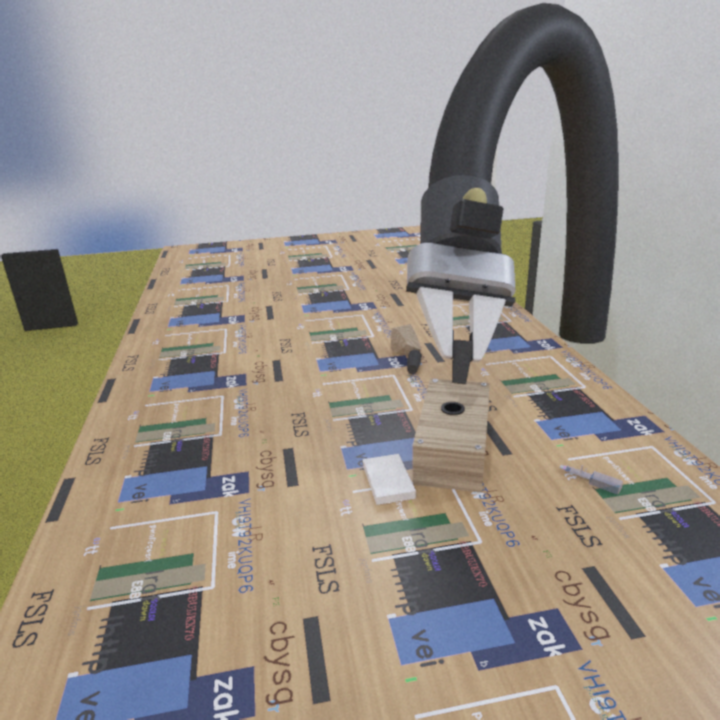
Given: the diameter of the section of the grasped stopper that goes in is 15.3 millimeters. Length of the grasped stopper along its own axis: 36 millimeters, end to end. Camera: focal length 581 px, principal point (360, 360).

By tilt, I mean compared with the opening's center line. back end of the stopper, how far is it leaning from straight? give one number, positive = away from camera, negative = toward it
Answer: +31°
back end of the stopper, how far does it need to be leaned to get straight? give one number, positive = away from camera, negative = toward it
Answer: -31°
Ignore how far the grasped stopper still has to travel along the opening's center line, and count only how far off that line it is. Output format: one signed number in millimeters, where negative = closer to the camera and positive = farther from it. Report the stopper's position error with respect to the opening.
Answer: -10
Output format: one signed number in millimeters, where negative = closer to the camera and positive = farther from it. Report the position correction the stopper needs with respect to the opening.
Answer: 10
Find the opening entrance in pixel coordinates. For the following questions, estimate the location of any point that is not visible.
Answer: (452, 407)
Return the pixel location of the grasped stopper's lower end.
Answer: (459, 383)
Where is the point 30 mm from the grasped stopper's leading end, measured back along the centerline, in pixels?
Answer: (462, 348)
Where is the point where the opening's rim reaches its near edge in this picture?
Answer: (452, 412)
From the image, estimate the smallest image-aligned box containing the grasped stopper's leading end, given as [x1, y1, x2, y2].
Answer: [451, 382, 466, 384]
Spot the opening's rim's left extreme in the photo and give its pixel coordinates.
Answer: (443, 407)
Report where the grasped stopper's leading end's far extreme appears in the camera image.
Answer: (458, 383)
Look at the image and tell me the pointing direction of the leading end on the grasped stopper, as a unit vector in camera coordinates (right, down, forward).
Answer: [-0.12, 0.99, -0.07]
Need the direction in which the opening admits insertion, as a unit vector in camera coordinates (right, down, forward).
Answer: [0.04, 0.90, 0.44]
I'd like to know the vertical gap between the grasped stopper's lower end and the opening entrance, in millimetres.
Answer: 30 mm
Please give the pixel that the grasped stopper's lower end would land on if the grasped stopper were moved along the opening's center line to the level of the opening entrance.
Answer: (457, 413)
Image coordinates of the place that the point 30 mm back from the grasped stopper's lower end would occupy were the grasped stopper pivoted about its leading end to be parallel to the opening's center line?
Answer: (460, 351)
